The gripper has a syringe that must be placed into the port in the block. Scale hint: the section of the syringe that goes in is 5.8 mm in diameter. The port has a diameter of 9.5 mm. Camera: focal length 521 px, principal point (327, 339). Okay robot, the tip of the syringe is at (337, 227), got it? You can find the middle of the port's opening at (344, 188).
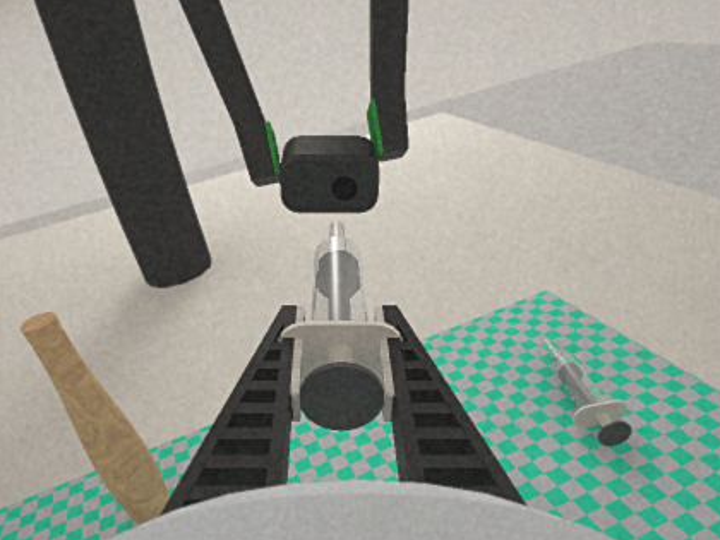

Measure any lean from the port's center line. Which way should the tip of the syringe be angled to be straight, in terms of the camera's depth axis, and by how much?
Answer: Toward the camera, 3.2°
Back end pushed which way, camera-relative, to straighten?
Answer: Away from the camera.
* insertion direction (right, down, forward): [0.00, -0.62, 0.78]
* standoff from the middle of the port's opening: 27.8 mm
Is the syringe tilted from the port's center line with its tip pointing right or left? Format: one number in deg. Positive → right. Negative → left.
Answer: 0.0
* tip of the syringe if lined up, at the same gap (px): (346, 222)
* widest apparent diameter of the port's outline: 26 px
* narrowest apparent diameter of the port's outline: 25 px
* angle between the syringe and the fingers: 3.2°
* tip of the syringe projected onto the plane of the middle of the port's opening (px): (335, 193)
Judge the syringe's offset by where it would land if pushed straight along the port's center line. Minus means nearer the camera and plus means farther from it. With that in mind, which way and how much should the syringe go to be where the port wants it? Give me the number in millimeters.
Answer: -1.6 mm
